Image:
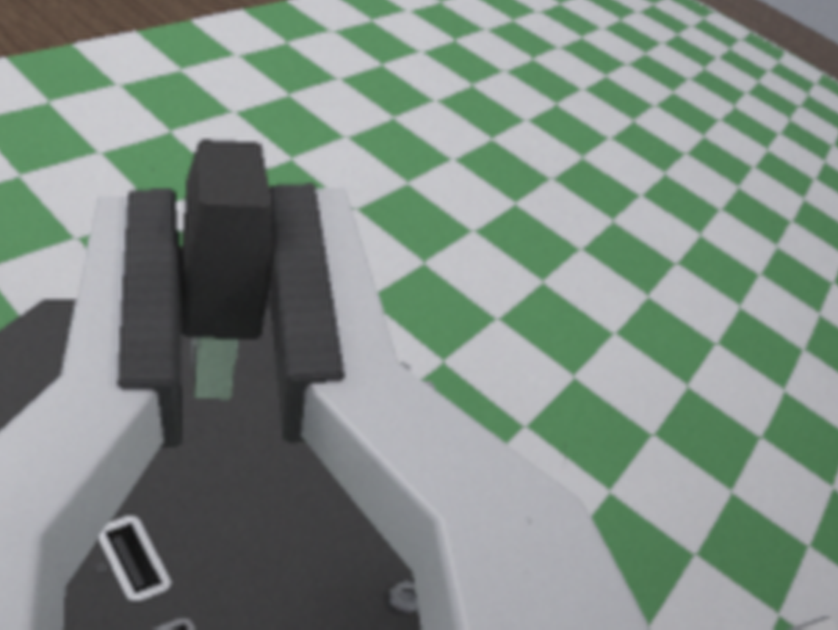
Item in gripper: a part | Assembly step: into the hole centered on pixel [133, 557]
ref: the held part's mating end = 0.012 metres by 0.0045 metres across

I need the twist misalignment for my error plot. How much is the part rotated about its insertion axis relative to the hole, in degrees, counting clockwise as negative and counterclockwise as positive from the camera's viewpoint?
-25°

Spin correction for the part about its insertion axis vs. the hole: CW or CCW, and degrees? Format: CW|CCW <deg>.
CCW 25

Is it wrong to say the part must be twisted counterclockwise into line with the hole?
No

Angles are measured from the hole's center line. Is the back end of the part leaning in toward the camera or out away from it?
away

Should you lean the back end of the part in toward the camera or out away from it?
toward

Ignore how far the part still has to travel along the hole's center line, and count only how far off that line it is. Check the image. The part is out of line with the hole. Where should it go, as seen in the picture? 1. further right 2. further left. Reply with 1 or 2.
2

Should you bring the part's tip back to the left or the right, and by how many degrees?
The right, 5°

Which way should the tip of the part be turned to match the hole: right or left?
Right

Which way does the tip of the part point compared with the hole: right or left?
Left

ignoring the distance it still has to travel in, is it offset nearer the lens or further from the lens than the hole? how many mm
further from the lens, 8.3 mm

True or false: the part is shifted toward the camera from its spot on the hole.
False

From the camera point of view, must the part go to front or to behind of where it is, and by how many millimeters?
To front, 8.3 mm
